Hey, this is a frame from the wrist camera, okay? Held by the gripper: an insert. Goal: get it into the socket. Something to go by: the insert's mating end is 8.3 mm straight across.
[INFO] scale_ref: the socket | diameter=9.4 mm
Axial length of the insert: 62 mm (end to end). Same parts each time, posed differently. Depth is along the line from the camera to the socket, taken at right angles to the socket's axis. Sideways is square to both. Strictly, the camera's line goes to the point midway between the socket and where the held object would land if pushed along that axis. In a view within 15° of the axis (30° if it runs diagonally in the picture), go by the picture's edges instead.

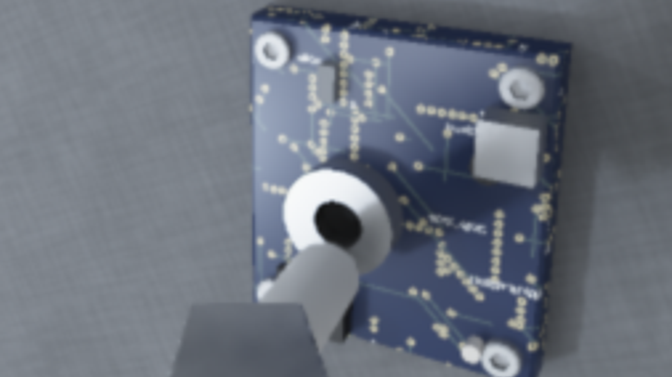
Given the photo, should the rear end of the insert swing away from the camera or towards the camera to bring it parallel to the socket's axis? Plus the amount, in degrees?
away, 8 degrees
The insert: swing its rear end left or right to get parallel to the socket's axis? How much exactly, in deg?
left, 2 degrees
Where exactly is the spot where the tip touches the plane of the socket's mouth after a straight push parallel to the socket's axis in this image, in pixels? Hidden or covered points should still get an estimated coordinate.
(335, 260)
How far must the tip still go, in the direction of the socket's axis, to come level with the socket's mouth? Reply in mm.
1.0 mm

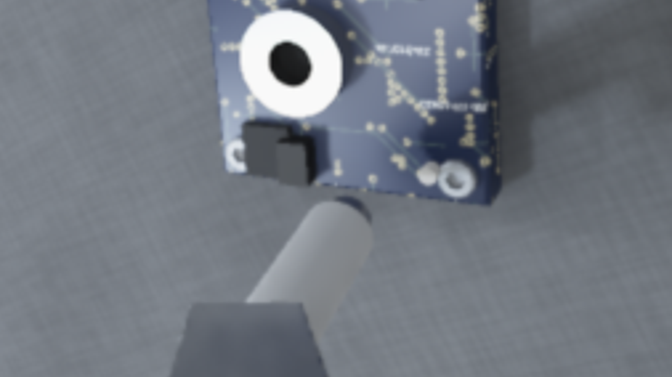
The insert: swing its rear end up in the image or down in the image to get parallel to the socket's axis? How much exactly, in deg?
up, 6 degrees
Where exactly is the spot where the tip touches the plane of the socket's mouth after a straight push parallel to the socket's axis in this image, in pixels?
(372, 189)
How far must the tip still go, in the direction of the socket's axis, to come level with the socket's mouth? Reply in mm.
11.1 mm

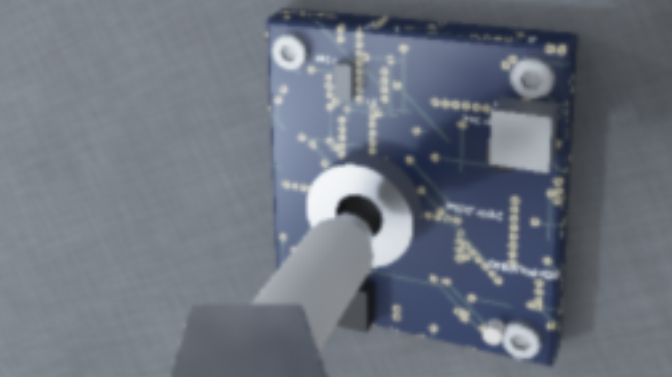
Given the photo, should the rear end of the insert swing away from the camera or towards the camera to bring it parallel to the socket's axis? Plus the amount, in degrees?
towards, 2 degrees
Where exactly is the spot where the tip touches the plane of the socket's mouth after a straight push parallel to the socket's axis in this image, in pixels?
(367, 212)
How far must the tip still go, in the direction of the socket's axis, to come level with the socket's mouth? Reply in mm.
9.0 mm

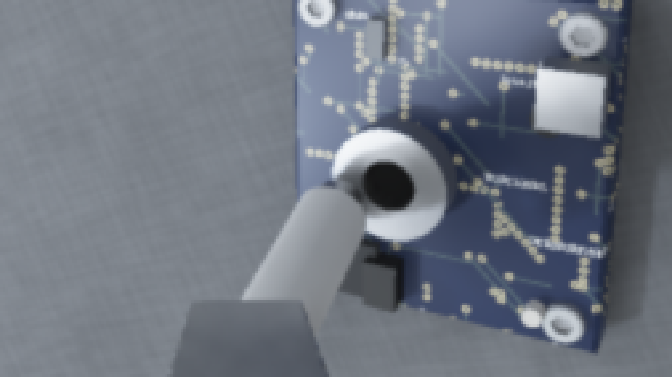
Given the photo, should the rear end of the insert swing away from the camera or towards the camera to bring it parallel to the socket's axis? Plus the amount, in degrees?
towards, 7 degrees
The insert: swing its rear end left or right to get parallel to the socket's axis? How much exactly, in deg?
left, 10 degrees
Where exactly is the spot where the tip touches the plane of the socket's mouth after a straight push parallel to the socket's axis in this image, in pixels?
(346, 193)
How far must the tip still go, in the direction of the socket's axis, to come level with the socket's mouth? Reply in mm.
2.0 mm

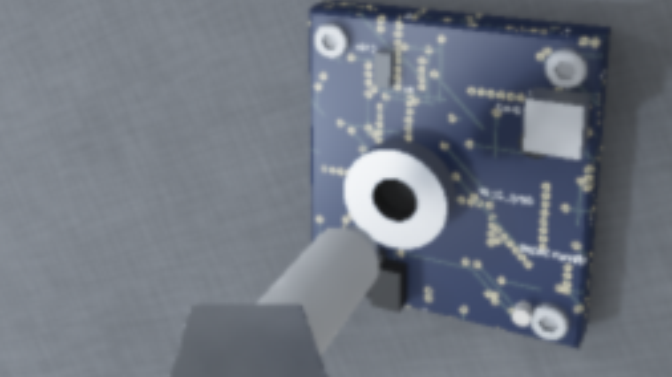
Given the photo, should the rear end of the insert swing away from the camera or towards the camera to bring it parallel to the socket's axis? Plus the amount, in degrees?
0 degrees
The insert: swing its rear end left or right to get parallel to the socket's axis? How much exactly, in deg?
0 degrees
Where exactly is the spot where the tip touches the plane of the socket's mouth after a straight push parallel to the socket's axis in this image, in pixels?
(394, 200)
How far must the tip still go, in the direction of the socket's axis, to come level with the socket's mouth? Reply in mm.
19.8 mm
